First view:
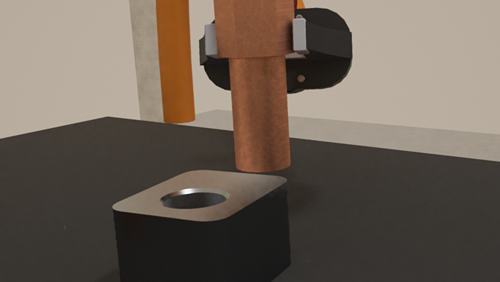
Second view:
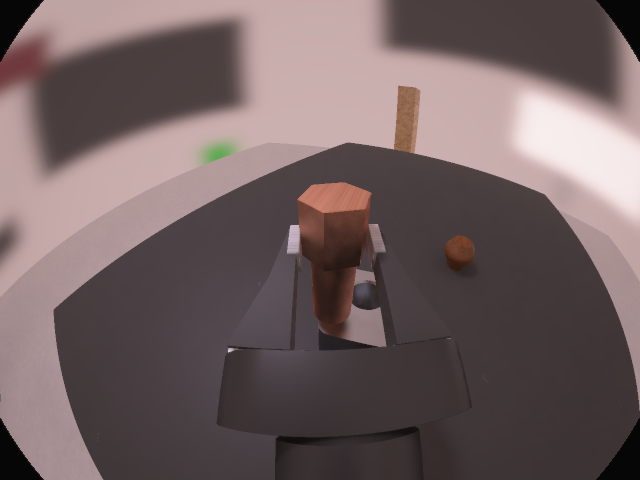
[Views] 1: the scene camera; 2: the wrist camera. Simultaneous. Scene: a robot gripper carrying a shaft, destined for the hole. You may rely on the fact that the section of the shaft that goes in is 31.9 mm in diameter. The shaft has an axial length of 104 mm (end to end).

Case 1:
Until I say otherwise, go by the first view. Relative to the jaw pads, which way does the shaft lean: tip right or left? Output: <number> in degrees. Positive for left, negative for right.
0
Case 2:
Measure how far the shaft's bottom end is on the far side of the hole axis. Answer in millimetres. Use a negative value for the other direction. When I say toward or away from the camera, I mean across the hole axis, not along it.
17.3
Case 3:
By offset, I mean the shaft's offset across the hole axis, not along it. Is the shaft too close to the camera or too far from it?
Too far
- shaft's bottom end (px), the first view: [263, 165]
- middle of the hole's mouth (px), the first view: [194, 198]
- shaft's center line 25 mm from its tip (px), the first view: [260, 123]
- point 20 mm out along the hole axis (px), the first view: [191, 163]
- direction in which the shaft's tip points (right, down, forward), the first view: [0.06, 0.98, 0.21]
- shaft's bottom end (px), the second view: [332, 309]
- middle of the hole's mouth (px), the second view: [366, 294]
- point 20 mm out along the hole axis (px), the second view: [369, 279]
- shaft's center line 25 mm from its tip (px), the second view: [332, 289]
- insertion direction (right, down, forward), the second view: [0.01, 0.82, 0.58]
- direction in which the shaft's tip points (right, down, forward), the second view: [0.01, 0.82, 0.58]
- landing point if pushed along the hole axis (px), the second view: [331, 316]
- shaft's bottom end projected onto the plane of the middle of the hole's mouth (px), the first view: [264, 184]
